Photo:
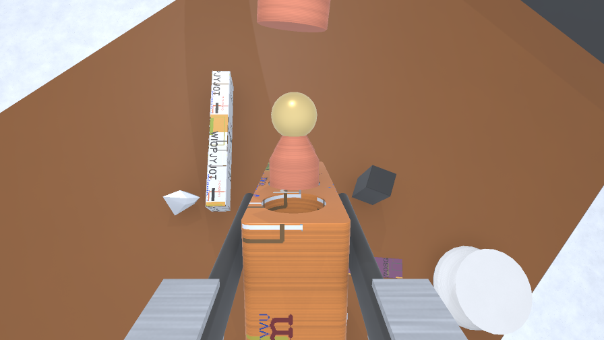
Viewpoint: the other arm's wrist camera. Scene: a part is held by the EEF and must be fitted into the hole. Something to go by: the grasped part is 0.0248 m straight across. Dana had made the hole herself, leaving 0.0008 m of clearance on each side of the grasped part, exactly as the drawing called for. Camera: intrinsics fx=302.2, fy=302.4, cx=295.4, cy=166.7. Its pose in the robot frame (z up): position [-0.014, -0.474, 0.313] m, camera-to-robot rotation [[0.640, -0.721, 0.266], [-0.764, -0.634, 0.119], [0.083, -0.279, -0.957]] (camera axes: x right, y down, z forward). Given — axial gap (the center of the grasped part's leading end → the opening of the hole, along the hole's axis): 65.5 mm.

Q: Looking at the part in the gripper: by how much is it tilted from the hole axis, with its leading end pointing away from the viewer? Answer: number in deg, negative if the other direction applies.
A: 7

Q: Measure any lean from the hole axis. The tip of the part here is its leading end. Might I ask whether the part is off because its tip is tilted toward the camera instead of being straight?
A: No

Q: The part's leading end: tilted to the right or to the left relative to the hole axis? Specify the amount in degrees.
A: Left, 5 degrees

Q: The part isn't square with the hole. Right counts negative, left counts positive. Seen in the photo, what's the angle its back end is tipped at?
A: -5°

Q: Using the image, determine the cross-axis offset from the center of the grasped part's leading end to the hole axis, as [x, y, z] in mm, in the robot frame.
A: [1.6, 0.4, -2.8]

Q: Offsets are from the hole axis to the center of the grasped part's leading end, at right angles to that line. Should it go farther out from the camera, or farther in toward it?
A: Farther out from the camera, 3.2 mm.

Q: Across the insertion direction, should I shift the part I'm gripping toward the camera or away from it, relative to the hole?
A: I should shift it away from the camera.

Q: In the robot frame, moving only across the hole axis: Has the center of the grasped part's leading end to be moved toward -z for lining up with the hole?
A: Yes

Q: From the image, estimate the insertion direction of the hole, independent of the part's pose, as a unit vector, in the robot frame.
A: [-0.65, -0.60, -0.47]

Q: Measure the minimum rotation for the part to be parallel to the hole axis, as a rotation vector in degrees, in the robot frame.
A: [-6, 4, 4]

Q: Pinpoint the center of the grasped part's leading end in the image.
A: [291, 27]

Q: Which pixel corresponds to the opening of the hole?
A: [293, 202]

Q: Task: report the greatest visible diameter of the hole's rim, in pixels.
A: 65 px

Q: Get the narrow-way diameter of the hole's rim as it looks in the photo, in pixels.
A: 21 px

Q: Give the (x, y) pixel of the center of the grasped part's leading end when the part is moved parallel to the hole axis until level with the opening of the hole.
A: [292, 204]
